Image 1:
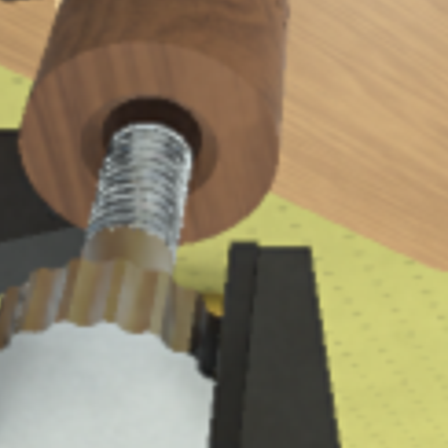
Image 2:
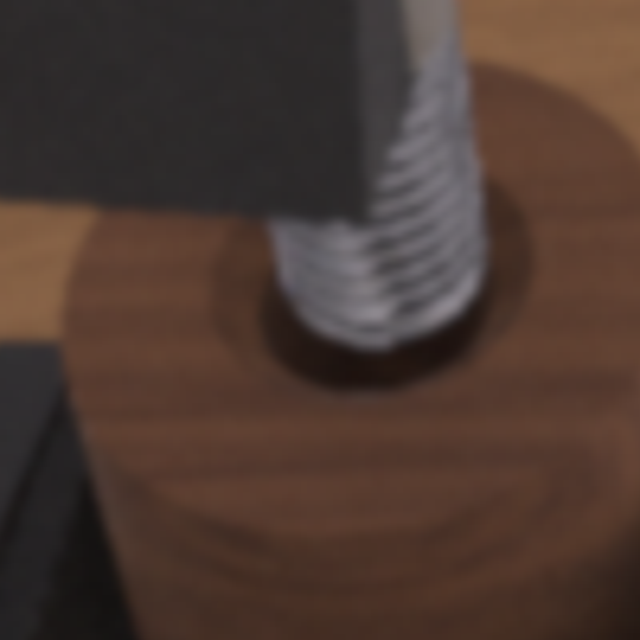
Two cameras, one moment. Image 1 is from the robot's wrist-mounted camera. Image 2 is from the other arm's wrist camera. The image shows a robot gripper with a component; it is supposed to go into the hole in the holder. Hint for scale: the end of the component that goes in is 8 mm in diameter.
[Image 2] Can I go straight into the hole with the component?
Not yet. Shift the component 0.5 mm left. Then slide it straight in.
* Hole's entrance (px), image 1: [149, 149]
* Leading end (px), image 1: [149, 154]
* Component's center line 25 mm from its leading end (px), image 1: [104, 370]
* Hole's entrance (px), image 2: [373, 269]
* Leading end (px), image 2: [386, 268]
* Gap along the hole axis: 0.2 mm
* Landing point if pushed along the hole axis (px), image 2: [386, 271]
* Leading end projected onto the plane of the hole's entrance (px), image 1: [149, 153]
